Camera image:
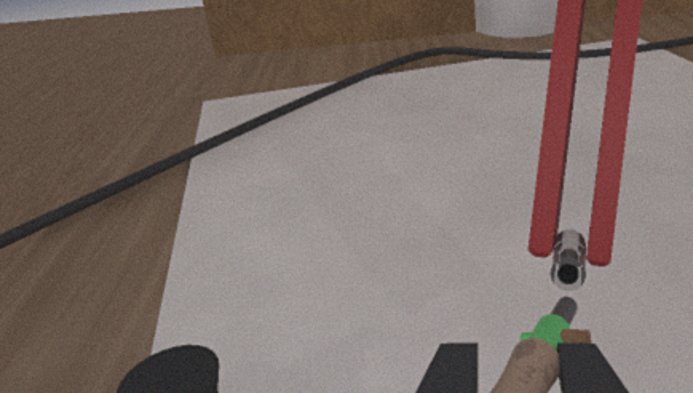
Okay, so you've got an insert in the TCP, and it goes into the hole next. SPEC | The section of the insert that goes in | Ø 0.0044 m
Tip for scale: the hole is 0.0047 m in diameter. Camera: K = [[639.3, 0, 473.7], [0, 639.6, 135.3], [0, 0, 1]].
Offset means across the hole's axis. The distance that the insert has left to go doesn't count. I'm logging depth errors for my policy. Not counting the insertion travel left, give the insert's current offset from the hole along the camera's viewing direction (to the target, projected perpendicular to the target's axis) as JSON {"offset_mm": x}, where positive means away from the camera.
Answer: {"offset_mm": 1.6}
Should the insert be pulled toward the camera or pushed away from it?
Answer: pulled
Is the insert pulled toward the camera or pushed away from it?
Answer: pushed
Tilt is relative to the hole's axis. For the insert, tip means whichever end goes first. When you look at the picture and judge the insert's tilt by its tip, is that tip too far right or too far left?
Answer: The tip is too far right.
